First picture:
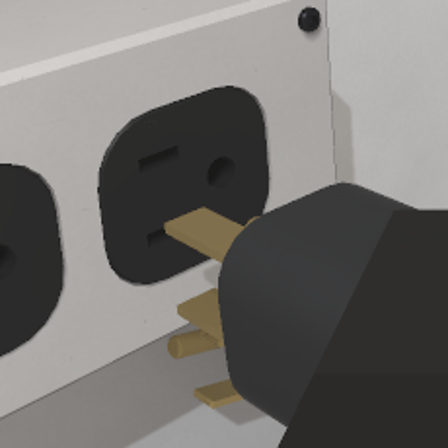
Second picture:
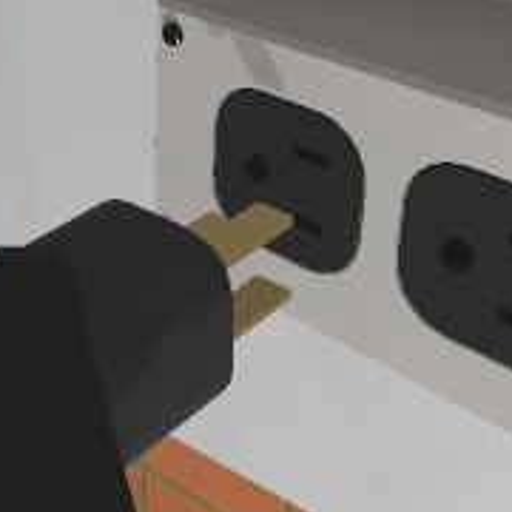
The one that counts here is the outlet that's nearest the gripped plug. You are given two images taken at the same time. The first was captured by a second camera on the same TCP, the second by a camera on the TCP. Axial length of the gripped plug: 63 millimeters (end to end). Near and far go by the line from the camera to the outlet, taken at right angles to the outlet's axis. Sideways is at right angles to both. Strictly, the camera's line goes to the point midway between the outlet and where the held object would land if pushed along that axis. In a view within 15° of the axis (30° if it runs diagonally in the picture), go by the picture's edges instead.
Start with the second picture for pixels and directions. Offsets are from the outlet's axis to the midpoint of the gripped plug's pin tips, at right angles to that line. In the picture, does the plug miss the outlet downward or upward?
It misses downward in the picture.
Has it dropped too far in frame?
Yes
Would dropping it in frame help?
No
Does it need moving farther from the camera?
Yes.
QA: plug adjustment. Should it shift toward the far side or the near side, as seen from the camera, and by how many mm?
Far side, 7 mm
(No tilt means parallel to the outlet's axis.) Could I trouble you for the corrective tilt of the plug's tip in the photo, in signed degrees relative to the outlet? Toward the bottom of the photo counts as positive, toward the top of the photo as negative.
+4°
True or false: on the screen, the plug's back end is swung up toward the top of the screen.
False
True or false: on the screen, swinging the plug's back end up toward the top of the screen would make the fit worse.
False
